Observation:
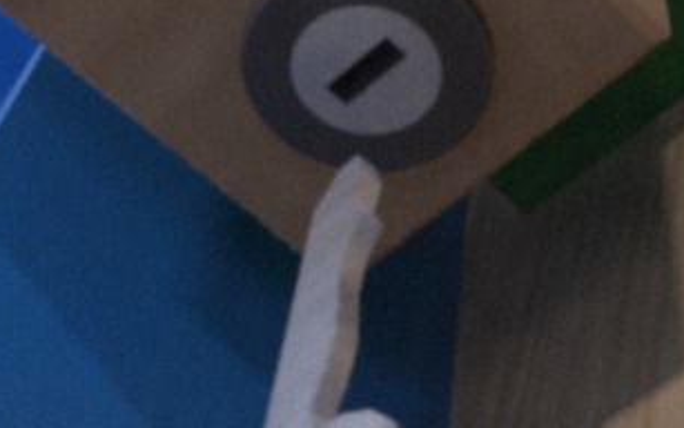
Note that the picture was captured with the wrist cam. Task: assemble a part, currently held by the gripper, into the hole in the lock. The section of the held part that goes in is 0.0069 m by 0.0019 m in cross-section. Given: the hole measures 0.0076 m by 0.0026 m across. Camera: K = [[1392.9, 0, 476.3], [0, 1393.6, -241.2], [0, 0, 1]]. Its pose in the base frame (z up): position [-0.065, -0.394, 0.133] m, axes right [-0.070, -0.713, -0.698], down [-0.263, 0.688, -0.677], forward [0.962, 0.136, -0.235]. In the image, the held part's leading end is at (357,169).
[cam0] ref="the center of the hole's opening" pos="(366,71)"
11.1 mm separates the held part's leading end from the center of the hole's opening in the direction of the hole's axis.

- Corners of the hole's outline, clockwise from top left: (324,87), (386,35), (408,55), (346,105)
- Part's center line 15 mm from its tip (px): (330,310)
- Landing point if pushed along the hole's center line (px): (373,85)
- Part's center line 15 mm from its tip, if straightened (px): (330,310)
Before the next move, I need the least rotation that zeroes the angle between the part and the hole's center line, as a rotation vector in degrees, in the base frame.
[0, 0, 0]
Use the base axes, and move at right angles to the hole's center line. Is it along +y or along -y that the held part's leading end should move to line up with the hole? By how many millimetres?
0.6 mm -y
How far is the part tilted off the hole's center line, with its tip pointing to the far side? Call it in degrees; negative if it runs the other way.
0
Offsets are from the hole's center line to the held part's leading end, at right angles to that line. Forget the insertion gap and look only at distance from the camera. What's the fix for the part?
Move it toward the camera.
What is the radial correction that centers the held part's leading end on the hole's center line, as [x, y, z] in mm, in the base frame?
[-0.1, -0.6, 1.5]
